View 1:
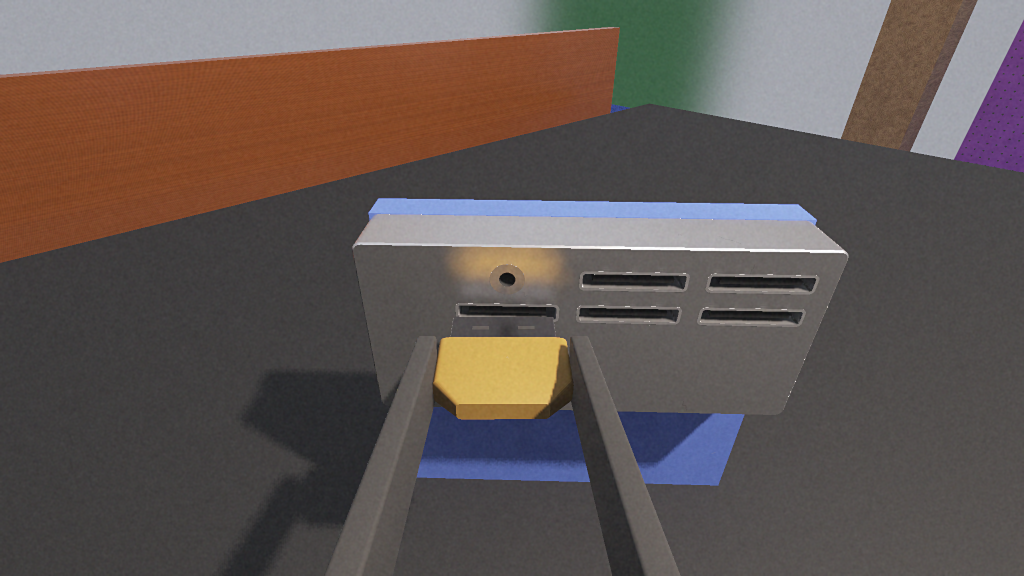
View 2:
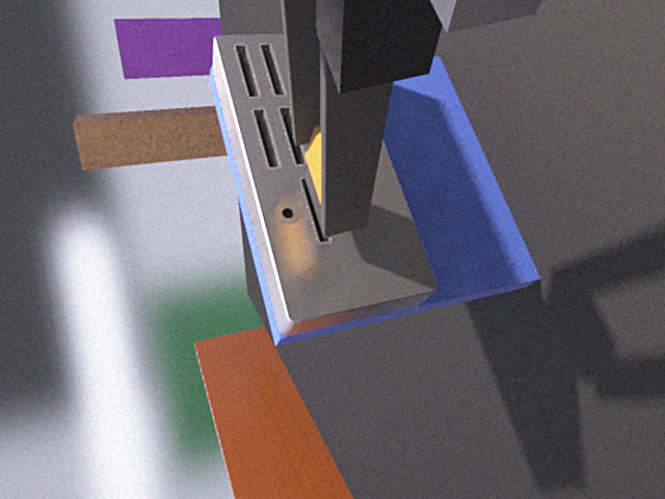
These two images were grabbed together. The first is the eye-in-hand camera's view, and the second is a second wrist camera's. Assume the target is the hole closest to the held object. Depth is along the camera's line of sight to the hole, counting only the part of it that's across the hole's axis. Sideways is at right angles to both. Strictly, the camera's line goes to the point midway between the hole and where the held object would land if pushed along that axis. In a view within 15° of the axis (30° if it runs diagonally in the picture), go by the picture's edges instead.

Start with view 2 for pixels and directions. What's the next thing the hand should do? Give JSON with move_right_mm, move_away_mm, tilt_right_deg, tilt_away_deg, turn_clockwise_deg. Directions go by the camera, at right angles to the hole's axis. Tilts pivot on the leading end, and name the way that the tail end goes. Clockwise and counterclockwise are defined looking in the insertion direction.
{"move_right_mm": -0.6, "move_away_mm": 0.7, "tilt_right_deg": 0, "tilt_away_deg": -3, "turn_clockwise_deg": 0}
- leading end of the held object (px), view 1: [503, 322]
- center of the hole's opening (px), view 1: [507, 312]
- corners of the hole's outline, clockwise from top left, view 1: [458, 305], [556, 307], [555, 319], [458, 317]
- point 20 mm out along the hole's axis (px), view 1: [504, 358]
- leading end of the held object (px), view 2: [318, 205]
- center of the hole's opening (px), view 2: [315, 209]
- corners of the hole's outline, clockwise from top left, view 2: [300, 178], [311, 177], [331, 240], [319, 242]
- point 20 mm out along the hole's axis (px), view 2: [327, 182]
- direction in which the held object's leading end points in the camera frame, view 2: [-0.25, 0.44, 0.86]
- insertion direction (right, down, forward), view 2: [-0.24, 0.41, 0.88]
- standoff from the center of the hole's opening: 4.7 mm
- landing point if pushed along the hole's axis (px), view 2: [316, 211]
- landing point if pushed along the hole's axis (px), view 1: [504, 312]
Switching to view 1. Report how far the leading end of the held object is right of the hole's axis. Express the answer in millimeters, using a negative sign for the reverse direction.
-0.9
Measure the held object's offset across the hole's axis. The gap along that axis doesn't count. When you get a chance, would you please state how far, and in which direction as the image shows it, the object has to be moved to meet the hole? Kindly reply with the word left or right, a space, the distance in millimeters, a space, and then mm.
right 0.9 mm
